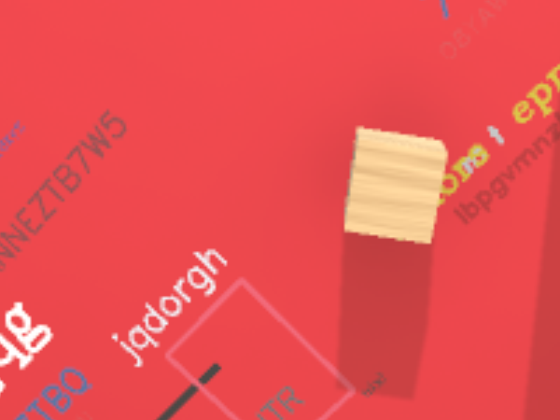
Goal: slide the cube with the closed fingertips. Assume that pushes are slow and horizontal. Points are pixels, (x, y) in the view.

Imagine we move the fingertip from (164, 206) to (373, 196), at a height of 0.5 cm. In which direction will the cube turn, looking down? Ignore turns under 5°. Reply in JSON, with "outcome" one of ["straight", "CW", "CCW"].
{"outcome": "CCW"}
